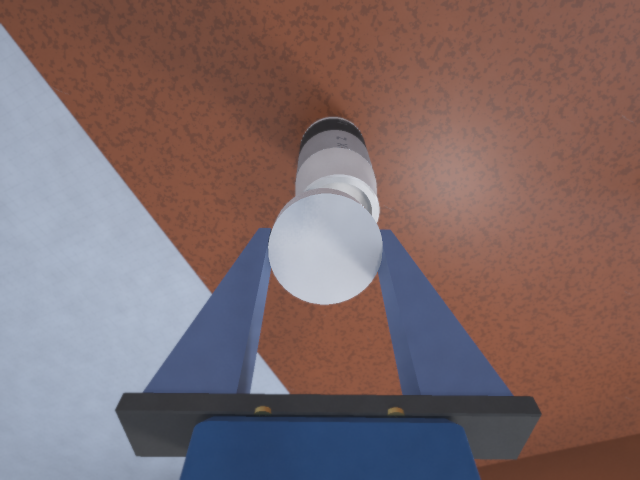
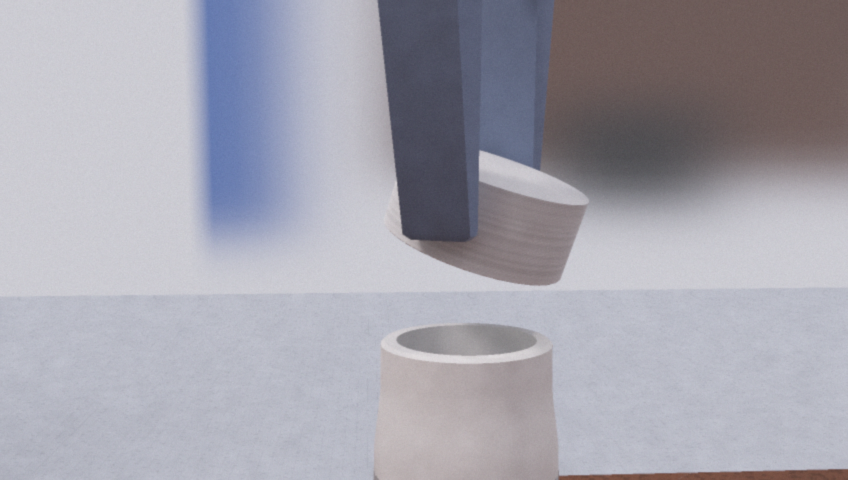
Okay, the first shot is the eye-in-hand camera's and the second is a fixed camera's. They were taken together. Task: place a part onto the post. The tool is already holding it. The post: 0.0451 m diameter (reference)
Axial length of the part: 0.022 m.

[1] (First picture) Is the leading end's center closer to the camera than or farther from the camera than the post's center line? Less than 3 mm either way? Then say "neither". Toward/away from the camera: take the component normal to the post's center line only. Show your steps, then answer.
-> The first picture: leading end at (323, 239), post at (337, 213)
The second picture: leading end at (472, 247), post at (466, 339)
Let g be the gap along the axis, d the offset away from the first picture's camera, and s the offset to the right in the first picture
s ≈ -7.8 mm
In the first picture it looks 11.6 mm out along the axis: 0.49 g + 0.87 d + 0.03 s = 11.6
In the second picture it looks 24.6 mm out along the axis: 0.98 g + 0.05 d - 0.21 s = 24.6
Solving: g = 23.4 mm, d = 0.4 mm
Final answer: neither
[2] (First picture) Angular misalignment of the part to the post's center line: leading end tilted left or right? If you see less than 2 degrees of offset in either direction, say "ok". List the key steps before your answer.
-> Leading end at (323, 239)
20 mm back along its center line: (325, 249)
If it were straight, that would be at (324, 263)
The difference has a component of 2.2 px right
At about 2.26 px/mm, that's 2.2 / 2.26 = 1.0 mm
Its tail end leans asin(1.0 / 20) = 3° that way, so its leading end points left
Final answer: left
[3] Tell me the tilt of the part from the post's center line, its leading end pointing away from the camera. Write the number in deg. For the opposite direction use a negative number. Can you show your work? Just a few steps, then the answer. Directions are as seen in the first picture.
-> If it were straight, the part would be seen about 33° from end-on
It's seen about 14° from end-on
Its tail end leans 33 - 14 = 19° closer to the camera, so its leading end points farther from the camera
Final answer: 19
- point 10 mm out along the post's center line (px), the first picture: (338, 223)
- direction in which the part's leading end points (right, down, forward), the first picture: [-0.03, -0.24, 0.97]
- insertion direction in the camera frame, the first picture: [0.00, -0.55, 0.84]
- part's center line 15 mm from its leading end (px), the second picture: (490, 195)
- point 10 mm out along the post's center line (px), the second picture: (466, 301)
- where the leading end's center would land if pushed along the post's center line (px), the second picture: (471, 333)
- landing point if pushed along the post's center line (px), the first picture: (323, 215)
